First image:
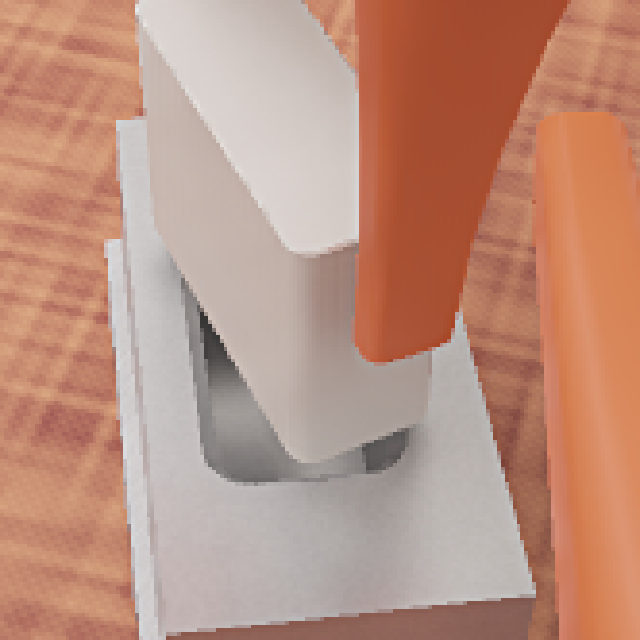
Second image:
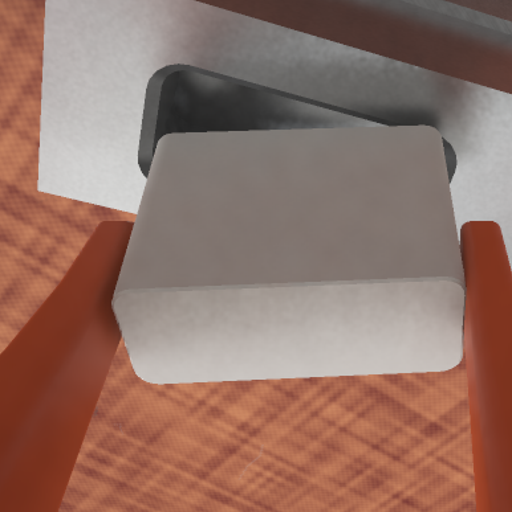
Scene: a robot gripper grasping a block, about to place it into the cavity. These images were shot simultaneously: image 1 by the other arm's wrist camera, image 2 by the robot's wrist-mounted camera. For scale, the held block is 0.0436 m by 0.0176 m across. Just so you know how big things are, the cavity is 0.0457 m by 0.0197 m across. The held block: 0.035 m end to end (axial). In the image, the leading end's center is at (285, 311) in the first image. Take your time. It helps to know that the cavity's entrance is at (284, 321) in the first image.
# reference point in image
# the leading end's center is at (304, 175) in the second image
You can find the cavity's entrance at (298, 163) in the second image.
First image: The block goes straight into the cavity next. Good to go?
No. Swing the block's tail end 3.5 deg to the far side, pivoting on its leading end. Twist it 18.0 deg clockwise, as seen from its tail end. Move the block 1 mm to the far side. Then guide it straight in.
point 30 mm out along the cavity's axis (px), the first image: (290, 132)
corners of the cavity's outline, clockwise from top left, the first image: (185, 199), (337, 189), (396, 459), (222, 475)
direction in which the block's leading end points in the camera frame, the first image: [-0.05, 0.67, 0.74]
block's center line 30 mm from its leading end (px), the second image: (297, 307)
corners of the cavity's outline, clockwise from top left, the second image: (162, 69), (452, 149), (413, 243), (146, 177)
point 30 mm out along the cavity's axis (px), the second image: (279, 282)
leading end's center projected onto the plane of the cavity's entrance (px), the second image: (305, 165)
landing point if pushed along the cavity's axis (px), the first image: (285, 328)
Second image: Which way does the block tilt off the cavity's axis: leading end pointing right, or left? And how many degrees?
left, 2.9 deg
